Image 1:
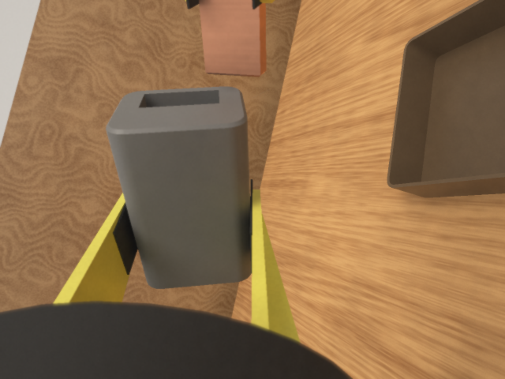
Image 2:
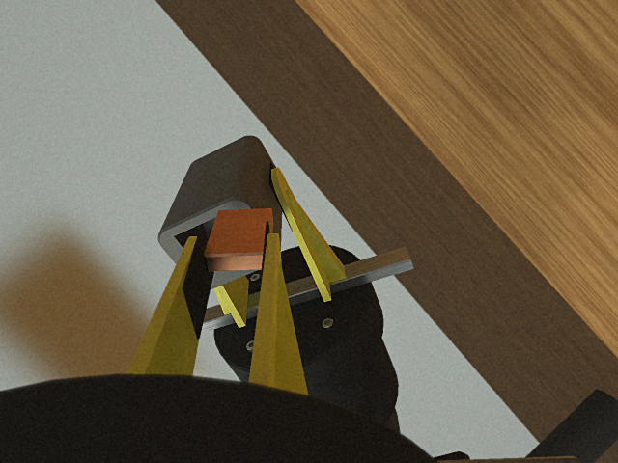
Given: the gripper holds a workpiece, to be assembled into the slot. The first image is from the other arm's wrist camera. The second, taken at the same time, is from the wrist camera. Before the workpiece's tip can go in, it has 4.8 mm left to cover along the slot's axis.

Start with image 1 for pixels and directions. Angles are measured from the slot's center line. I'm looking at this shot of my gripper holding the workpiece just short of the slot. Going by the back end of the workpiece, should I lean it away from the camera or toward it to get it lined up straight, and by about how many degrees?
Toward the camera, 2°
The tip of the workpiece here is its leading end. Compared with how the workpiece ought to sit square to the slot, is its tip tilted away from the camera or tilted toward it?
Toward it
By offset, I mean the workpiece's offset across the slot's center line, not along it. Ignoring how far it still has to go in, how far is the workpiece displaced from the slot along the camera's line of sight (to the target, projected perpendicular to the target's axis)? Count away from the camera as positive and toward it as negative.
+3.0 mm
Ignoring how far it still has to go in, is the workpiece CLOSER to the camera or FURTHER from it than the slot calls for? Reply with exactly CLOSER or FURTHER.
FURTHER
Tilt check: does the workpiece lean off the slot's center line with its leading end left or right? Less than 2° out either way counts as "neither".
neither
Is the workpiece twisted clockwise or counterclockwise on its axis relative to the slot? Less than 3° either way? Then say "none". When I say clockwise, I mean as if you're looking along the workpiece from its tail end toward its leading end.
Clockwise
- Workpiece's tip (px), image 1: (236, 73)
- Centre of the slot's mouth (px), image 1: (180, 98)
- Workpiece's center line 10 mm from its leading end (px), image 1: (233, 33)
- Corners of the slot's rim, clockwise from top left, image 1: (144, 94), (218, 89), (219, 103), (138, 108)
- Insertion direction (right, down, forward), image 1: [0.02, 0.83, 0.56]
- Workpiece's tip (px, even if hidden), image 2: (246, 216)
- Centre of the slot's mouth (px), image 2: (211, 236)
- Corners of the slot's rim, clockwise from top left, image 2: (173, 236), (230, 210), (248, 236), (192, 260)
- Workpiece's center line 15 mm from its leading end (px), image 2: (240, 243)
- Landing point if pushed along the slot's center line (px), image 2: (247, 208)
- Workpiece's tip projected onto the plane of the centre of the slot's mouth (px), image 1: (236, 91)
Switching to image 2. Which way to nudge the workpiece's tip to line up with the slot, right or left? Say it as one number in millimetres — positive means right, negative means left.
-9.0
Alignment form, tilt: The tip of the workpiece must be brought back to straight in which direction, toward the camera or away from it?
The tip must be brought back 2° toward the camera.
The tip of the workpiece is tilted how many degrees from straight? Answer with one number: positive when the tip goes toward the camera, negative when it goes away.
-2°
